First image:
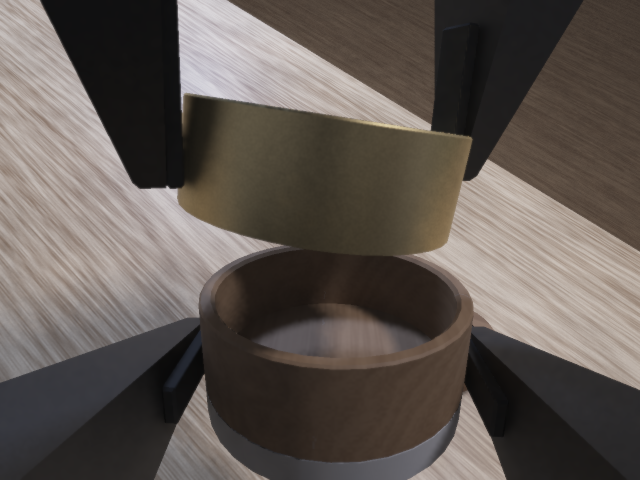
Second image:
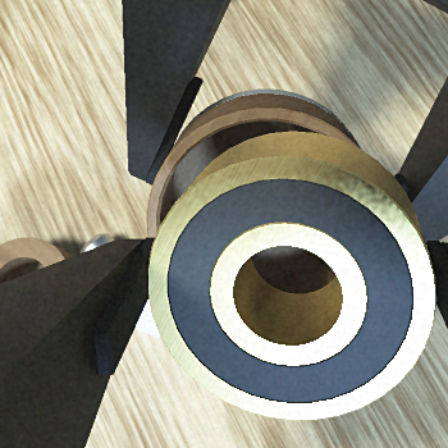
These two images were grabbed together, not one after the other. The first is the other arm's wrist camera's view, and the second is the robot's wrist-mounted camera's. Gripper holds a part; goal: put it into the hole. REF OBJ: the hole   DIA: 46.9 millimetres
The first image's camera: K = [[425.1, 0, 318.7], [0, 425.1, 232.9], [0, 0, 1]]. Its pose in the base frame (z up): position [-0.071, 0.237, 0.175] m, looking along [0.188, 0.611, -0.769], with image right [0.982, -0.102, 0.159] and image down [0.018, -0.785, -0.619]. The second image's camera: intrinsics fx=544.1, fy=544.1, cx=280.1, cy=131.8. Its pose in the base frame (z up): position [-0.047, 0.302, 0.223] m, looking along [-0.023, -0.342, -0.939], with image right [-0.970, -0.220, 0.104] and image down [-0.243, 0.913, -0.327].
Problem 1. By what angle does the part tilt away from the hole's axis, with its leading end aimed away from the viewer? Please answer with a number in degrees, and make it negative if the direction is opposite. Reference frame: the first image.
-3
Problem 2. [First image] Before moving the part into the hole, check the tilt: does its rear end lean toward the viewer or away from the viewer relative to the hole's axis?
Away
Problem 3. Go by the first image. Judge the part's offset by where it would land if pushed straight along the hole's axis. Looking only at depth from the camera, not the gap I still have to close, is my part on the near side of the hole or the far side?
It's on the near side.
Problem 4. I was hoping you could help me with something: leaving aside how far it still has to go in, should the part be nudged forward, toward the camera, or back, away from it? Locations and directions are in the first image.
back
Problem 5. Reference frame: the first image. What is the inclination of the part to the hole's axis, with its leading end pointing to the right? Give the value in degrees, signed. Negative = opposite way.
-8
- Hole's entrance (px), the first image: [334, 285]
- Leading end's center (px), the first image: [315, 209]
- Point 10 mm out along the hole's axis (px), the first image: [335, 238]
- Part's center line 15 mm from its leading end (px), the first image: [328, 123]
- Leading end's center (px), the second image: [296, 251]
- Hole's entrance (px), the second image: [267, 225]
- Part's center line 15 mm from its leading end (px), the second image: [288, 292]
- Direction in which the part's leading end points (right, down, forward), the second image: [0.12, -0.23, 0.97]
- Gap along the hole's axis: 16.9 mm
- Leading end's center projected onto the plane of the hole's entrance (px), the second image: [291, 216]
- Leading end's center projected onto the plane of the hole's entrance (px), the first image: [314, 295]
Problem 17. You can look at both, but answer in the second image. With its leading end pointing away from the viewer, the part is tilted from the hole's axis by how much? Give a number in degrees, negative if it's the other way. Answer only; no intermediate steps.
1
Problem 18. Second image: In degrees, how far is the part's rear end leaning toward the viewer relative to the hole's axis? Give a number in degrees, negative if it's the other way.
1
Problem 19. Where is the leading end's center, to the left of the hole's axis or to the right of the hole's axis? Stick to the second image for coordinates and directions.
Right
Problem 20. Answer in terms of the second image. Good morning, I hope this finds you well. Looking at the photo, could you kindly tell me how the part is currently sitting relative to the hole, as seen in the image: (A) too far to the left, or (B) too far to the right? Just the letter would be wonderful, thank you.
B
